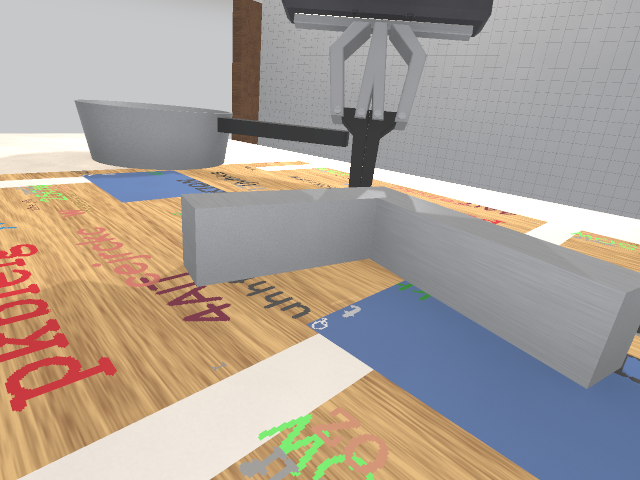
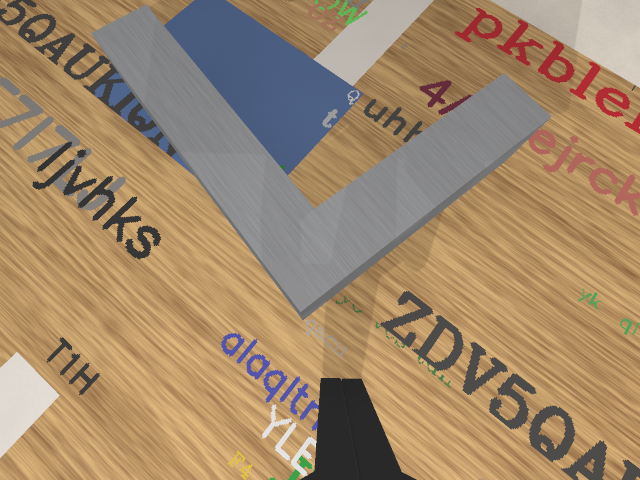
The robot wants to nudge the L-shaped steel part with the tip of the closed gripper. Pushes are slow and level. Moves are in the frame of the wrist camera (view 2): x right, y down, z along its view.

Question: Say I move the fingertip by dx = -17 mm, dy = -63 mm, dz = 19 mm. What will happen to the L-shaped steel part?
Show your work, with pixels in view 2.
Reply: The push goes from (340, 403) to (293, 211).
In view 2, it goes mostly up.
The center of mass is at (305, 169).
The push's line passes left of the center of mass.
Pushing up, left of the center of mass, turns it clockwise.
Answer: It slides, and turns clockwise by about 15° (seen from above).

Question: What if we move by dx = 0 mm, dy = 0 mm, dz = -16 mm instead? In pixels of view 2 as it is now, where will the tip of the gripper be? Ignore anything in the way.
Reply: (344, 429)

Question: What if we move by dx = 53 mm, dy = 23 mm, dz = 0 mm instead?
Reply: (504, 473)
